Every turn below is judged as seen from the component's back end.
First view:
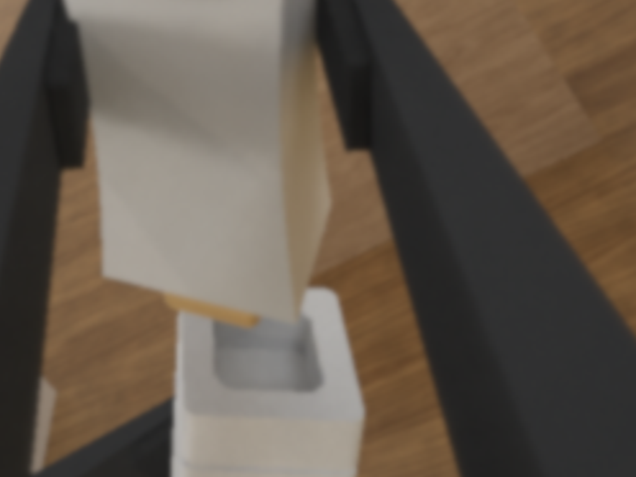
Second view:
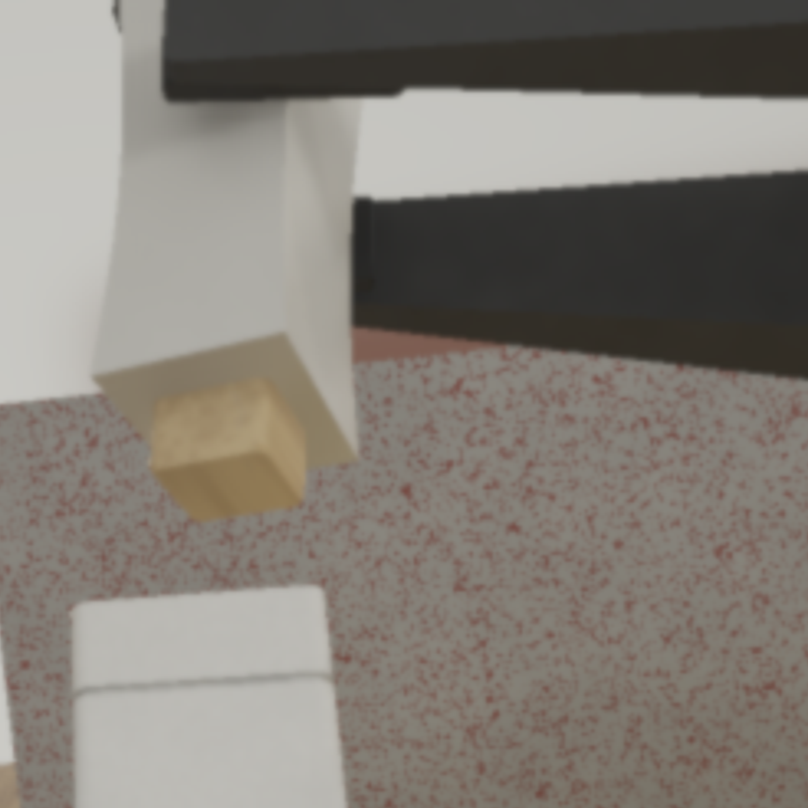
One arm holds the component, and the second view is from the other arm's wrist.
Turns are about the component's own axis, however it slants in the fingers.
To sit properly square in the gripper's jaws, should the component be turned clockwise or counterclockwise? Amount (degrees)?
counterclockwise, 21°
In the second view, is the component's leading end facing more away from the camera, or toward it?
toward
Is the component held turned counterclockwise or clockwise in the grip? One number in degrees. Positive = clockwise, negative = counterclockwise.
21
